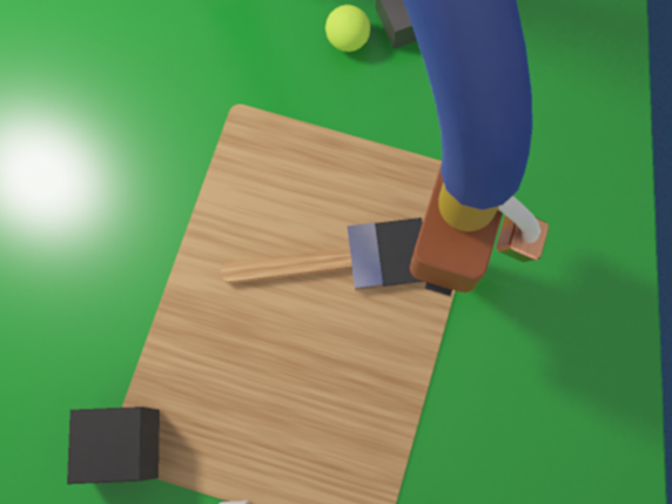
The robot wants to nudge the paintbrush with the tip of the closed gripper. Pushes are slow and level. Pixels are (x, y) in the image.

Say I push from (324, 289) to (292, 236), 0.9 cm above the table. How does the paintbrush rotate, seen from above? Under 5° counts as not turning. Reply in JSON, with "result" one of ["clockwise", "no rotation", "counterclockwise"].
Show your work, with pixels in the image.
In the image, it goes mostly up.
The center of mass is at (351, 258).
The push's line passes left of the center of mass.
Pushing up, left of the center of mass, turns it clockwise.
Answer: {"result": "clockwise"}
